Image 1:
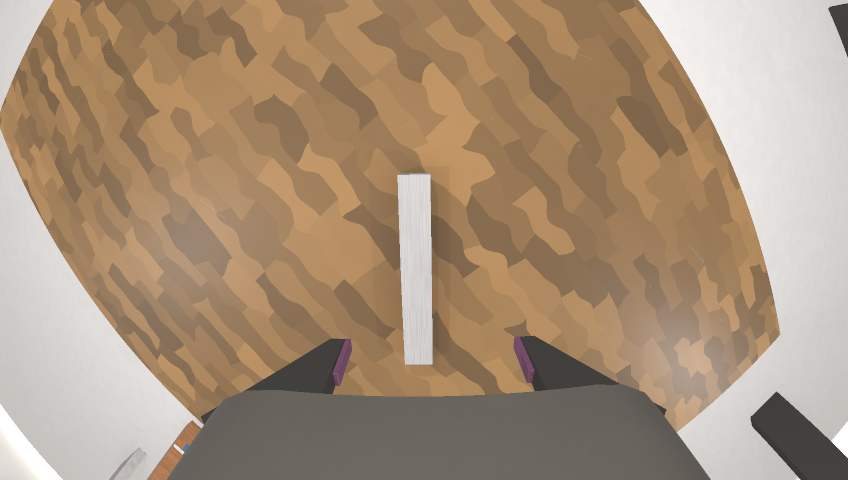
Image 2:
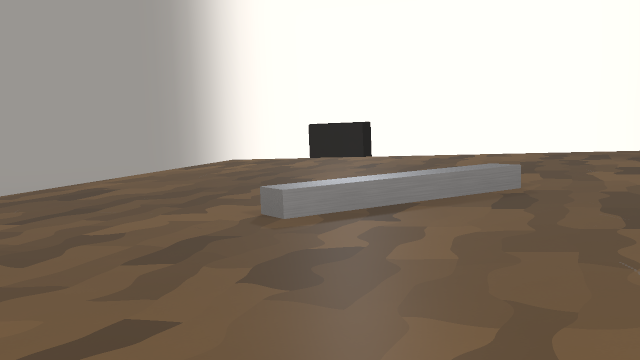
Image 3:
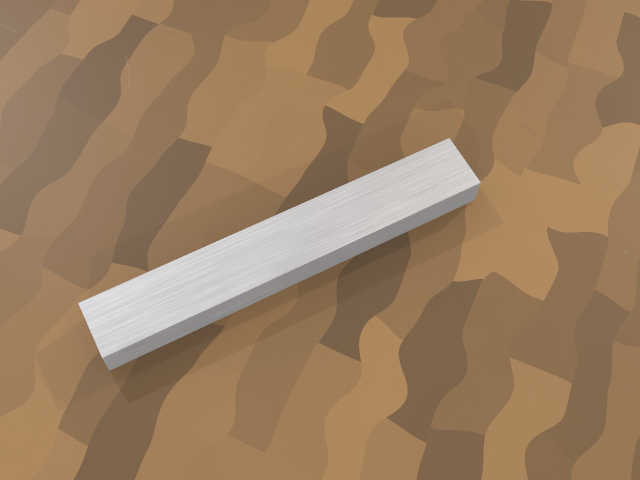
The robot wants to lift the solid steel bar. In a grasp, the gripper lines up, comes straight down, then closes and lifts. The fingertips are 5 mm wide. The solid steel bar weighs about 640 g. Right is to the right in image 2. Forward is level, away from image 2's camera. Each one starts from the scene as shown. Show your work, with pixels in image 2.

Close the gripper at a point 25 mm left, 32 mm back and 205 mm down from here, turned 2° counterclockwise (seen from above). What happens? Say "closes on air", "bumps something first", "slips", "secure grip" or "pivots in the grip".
Open fingertips: (259, 199) and (313, 208)
Their height above the table: 6 mm
Way in: clear.
The fingers overlap it by 10 mm from their tips.
Width at the pads: 27 mm
Once gripped, the pads press on it head-on.
Weight: about 640 g
Center of mass: (401, 187), 85 mm horizontally from the middle of where it's gripped
That's more twist than the pads can resist.
Answer: pivots in the grip

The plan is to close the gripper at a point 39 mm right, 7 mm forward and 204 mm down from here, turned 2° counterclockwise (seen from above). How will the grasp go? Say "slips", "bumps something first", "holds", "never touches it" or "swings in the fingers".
Open fingertips: (362, 187) and (425, 193)
Their height above the table: 7 mm
Way in: clear.
The fingers overlap it by 9 mm from their tips.
Width at the pads: 27 mm
Once gripped, the pads press on it head-on.
Weight: about 640 g
Center of mass: (401, 187), 10 mm horizontally from the middle of where it's gripped
The pads can hold that.
Answer: holds

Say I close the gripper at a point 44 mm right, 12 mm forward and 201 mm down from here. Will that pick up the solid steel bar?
Open fingertips: (370, 182) and (431, 188)
Their height above the table: 9 mm
Way in: clear.
The fingers overlap it by 7 mm from their tips.
Width at the pads: 27 mm
Once gripped, the pads press on it head-on.
Weight: about 640 g
Center of mass: (401, 187), 3 mm horizontally from the middle of where it's gripped
The pads can hold that.
Answer: Yes.
